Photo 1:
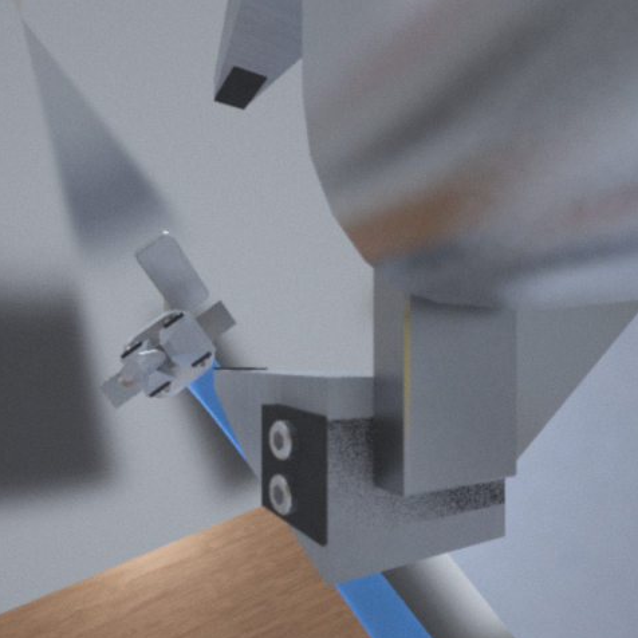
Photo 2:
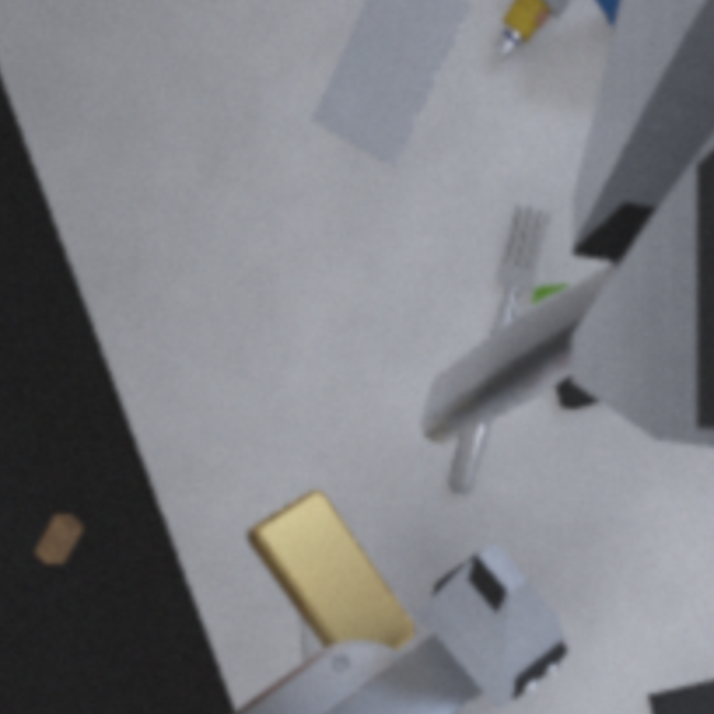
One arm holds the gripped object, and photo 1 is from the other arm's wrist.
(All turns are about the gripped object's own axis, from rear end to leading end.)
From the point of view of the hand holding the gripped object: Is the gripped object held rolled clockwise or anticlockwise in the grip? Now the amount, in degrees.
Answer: 17° clockwise
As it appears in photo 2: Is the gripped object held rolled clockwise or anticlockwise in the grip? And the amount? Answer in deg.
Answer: 17° clockwise
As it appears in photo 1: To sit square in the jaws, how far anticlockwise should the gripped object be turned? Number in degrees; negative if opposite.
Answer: -17
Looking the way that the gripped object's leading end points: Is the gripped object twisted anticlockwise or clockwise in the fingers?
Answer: Clockwise
